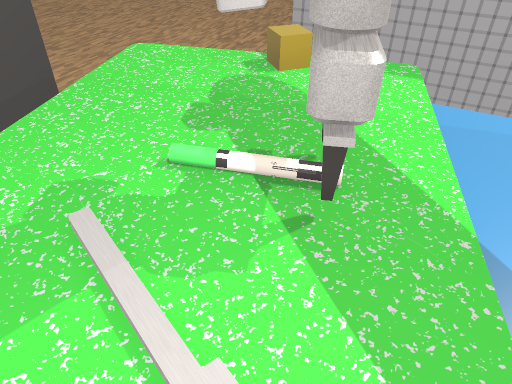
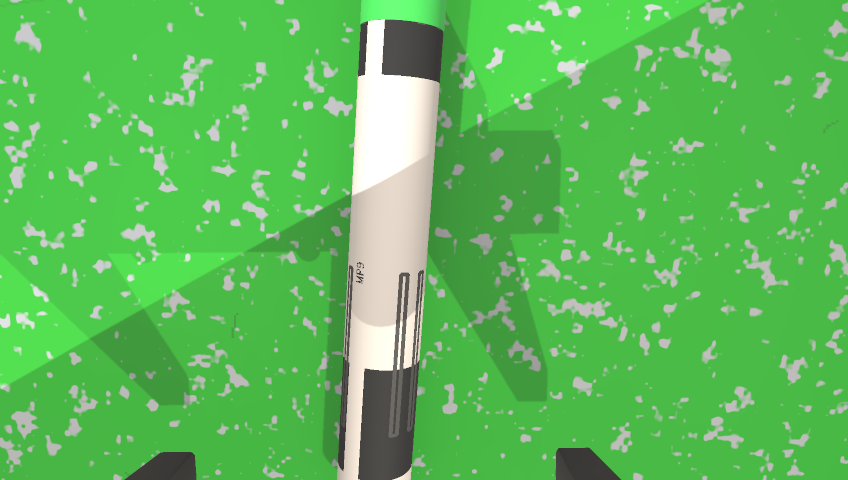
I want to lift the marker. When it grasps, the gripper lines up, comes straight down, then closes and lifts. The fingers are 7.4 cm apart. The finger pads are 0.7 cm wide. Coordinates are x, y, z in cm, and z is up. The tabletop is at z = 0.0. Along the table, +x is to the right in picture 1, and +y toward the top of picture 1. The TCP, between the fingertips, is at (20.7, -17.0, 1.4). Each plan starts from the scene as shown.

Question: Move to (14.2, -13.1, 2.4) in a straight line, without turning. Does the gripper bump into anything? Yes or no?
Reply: No

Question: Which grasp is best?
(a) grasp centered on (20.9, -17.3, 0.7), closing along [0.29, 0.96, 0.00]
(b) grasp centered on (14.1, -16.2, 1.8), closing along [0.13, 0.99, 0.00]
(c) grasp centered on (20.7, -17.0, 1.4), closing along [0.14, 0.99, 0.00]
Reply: (a)

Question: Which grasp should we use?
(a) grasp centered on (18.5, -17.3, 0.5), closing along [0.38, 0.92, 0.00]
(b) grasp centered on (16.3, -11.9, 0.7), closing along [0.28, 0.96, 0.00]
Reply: (a)

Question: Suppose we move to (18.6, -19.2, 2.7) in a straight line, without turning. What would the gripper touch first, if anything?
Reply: Nothing

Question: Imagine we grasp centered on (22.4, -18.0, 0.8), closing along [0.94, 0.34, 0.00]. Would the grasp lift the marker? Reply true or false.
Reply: false

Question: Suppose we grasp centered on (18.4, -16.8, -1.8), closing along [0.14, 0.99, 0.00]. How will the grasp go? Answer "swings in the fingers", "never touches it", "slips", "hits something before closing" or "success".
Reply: hits something before closing
